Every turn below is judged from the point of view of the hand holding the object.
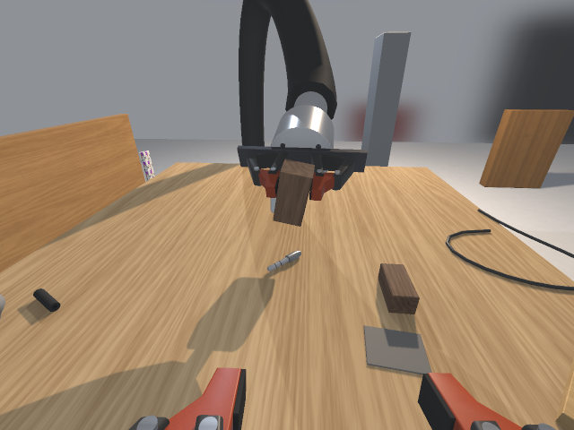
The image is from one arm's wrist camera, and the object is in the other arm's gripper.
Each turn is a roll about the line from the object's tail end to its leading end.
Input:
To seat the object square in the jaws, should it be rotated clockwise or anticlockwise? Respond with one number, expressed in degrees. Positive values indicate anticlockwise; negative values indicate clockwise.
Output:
-11
